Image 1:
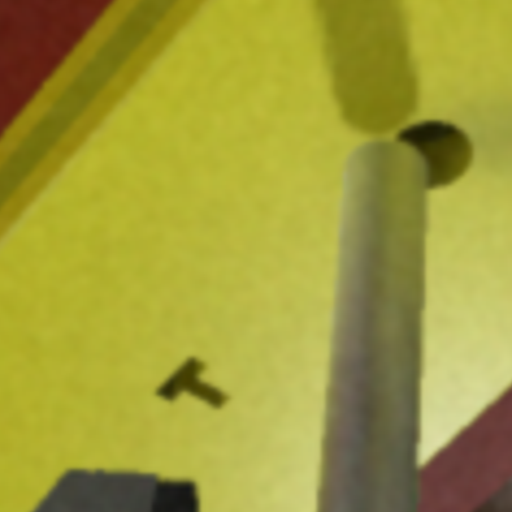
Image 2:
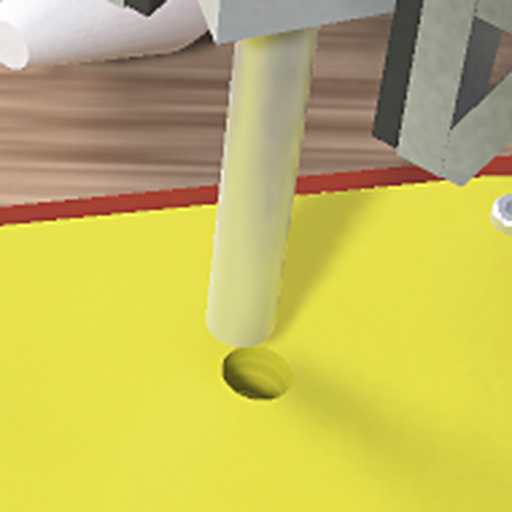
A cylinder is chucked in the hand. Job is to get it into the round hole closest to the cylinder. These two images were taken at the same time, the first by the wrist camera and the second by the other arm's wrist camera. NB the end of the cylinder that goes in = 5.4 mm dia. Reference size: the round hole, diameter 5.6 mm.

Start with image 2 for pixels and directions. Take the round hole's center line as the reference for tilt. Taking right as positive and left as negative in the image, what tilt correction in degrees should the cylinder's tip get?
-6°
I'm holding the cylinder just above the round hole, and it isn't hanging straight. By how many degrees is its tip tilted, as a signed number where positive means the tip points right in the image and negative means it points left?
6°
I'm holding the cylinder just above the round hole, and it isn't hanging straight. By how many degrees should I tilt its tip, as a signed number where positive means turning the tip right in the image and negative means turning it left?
-6°
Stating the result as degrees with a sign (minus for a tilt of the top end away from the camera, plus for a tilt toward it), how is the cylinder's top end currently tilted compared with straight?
+4°
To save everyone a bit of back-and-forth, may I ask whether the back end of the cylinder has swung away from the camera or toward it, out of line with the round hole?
Toward
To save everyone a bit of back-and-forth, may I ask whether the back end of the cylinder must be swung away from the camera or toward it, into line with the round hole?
Away
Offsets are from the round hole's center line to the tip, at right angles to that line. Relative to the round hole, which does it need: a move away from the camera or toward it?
toward
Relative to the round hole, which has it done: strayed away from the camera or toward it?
away
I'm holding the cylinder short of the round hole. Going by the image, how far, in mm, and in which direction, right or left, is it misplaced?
2.3 mm, left
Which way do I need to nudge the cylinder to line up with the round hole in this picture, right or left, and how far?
Right, 2.3 mm
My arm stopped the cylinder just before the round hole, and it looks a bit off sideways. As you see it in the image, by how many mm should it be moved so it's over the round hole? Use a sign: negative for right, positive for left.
-2.3 mm
